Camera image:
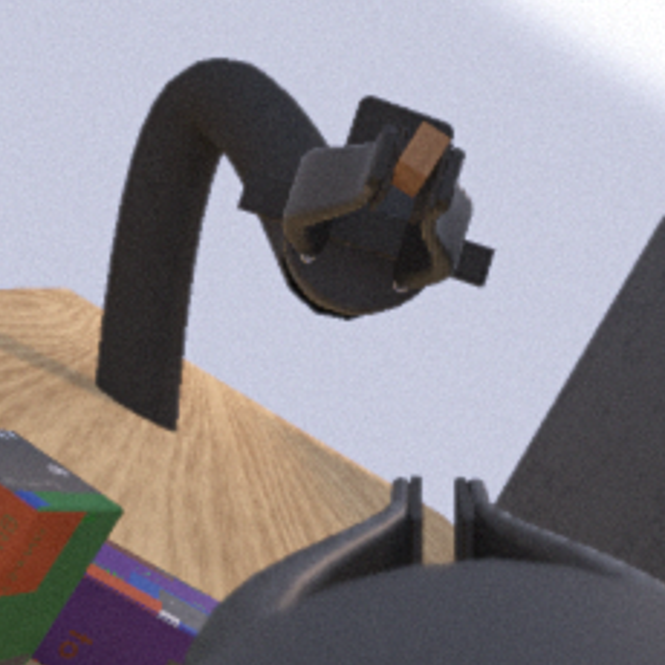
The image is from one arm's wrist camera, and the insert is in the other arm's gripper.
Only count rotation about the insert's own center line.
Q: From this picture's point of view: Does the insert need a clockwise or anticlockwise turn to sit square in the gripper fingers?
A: Anticlockwise
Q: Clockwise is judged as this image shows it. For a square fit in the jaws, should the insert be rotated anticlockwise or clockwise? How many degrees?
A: 15° anticlockwise
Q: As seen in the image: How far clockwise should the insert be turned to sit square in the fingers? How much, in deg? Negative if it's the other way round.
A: -15
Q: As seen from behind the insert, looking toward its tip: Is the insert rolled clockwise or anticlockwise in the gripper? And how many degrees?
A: 15° anticlockwise
